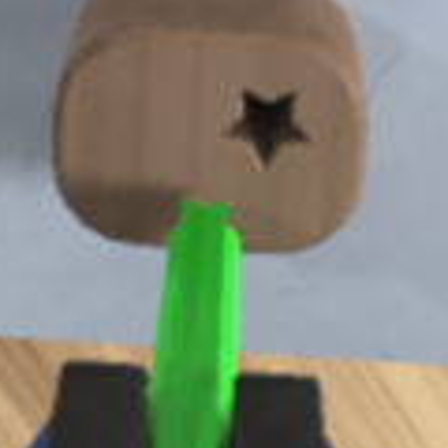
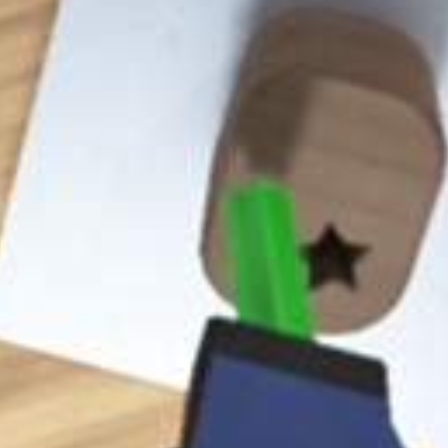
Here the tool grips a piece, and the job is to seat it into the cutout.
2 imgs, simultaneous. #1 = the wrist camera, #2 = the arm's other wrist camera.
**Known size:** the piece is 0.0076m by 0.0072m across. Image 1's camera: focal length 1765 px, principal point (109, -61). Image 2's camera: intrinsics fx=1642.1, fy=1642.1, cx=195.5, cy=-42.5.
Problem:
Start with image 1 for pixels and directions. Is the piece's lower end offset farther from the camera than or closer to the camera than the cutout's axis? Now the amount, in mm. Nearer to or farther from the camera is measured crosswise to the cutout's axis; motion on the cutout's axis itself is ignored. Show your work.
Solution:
Image 1: tip at (204, 226), cutout at (266, 125)
Image 2: tip at (255, 201), cutout at (331, 259)
Let g be the gap along the axis, d the offset away from image 1's camera, and s the offset to the right in image 1
s ≈ -6.6 mm
In image 1 it looks 10.7 mm out along the axis: 0.39 g + 0.92 d + 0.04 s = 10.7
In image 2 it looks -6.7 mm out along the axis: 0.45 g - 0.22 d + 0.86 s = -6.7
Solving: g = 2.9 mm, d = 10.7 mm
Answer: farther, 10.7 mm

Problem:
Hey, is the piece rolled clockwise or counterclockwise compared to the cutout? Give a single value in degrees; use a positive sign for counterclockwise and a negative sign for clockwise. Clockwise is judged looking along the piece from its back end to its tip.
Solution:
0

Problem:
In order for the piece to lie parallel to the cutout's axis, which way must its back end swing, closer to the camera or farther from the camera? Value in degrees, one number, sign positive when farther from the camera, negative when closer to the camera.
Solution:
6
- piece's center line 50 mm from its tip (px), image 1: (188, 438)
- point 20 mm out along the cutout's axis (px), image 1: (268, 205)
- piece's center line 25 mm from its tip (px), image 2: (271, 309)
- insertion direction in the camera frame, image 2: [0.07, -0.29, 0.96]
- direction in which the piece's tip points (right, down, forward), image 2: [-0.03, -0.30, 0.95]
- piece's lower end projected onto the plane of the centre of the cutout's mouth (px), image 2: (256, 190)
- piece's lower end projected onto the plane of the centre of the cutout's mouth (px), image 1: (204, 214)
